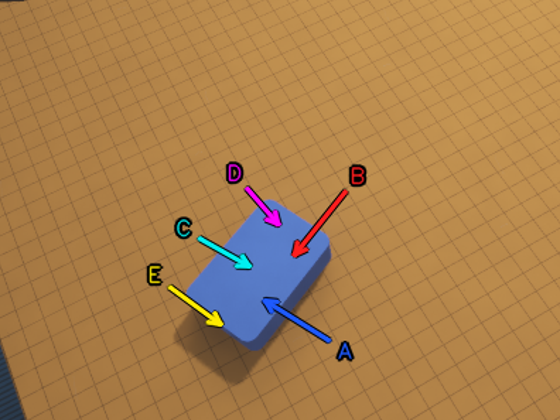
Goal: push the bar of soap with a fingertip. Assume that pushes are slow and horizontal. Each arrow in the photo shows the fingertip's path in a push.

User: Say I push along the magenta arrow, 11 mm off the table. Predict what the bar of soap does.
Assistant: It slides, and turns clockwise by about 15° (seen from above).
